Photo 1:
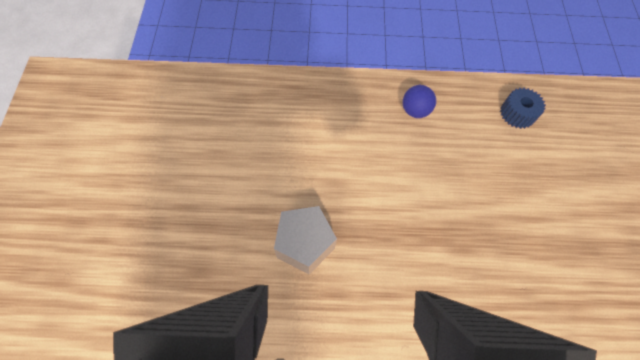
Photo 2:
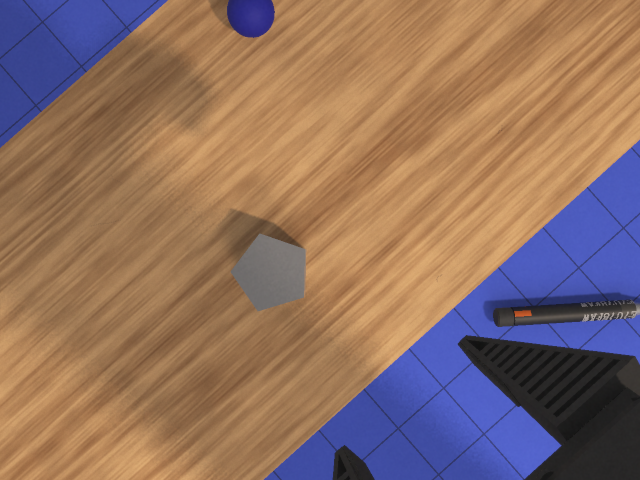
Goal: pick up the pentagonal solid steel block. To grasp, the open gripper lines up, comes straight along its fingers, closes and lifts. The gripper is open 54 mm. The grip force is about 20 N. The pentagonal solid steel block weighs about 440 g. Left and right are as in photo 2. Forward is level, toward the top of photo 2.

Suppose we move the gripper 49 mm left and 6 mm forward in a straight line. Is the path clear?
Yes
